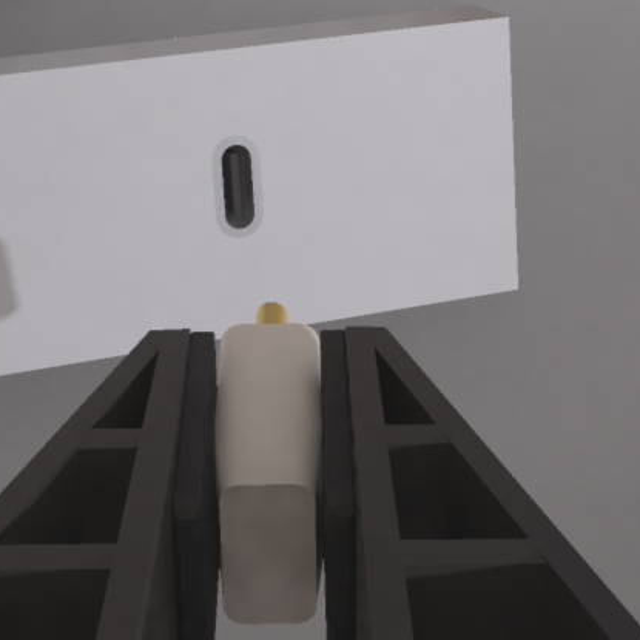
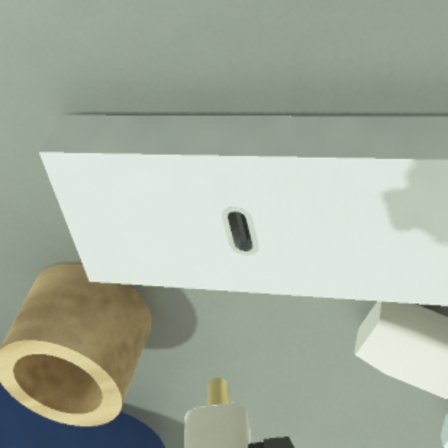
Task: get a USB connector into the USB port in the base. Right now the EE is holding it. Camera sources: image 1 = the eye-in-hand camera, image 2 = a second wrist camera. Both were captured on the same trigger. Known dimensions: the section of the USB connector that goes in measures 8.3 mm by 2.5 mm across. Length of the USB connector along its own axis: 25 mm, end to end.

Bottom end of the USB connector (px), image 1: [272, 345]
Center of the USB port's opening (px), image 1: [237, 186]
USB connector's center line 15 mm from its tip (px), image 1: [270, 460]
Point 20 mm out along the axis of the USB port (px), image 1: [294, 242]
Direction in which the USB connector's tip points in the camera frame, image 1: [0.01, -0.37, 0.93]
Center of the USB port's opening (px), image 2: [240, 231]
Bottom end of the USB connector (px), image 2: [221, 402]
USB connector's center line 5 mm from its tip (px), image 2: [222, 432]
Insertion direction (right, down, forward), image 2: [0.26, -0.56, 0.79]
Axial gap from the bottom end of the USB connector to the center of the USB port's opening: 33 mm
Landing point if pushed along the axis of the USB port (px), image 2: [273, 215]
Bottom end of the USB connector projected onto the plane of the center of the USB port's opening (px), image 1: [183, 231]
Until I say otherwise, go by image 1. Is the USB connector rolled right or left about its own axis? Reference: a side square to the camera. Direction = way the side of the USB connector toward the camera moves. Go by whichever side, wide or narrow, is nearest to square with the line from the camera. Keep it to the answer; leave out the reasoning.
Left
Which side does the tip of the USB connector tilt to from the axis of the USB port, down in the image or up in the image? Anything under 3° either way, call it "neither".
Up
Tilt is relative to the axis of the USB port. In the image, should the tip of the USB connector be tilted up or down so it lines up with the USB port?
down
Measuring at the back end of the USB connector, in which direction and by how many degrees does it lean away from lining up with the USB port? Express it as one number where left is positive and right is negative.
+16°
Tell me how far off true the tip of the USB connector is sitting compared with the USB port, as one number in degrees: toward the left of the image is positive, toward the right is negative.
-16°
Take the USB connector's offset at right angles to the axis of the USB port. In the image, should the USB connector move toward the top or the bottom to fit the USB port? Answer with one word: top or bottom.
top
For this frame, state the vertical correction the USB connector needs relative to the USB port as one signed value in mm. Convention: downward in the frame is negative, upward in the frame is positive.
+4 mm
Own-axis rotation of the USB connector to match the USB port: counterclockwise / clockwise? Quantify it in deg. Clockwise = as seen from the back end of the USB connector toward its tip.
Counterclockwise, 1°
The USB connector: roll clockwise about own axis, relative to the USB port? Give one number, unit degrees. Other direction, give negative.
1
